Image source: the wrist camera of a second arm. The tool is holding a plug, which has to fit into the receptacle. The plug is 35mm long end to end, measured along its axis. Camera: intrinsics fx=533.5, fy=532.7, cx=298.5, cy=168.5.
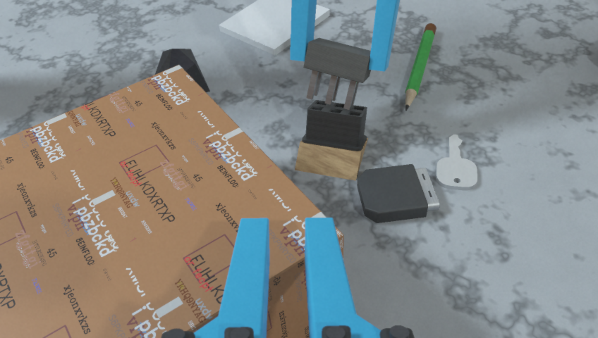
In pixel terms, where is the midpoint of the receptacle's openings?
(337, 108)

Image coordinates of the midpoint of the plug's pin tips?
(330, 101)

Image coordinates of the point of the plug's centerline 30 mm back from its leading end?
(341, 54)

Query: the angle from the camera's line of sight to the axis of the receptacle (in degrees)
72.8°

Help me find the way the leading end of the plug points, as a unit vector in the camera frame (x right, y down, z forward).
[-0.20, 0.91, 0.37]

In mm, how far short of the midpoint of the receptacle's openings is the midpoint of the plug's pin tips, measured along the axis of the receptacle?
3.7 mm

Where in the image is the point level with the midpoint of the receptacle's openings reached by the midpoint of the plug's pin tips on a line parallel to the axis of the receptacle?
(329, 107)

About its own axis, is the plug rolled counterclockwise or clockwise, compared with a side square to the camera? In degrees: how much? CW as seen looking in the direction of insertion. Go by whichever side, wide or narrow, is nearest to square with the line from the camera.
Clockwise, 9.3°

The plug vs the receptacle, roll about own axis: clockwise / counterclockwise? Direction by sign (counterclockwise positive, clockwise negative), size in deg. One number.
0.0

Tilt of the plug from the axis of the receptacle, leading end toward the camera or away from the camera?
Toward

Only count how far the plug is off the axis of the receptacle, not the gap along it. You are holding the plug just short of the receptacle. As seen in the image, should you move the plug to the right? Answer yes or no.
Yes

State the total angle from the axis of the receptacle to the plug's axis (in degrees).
8.3°
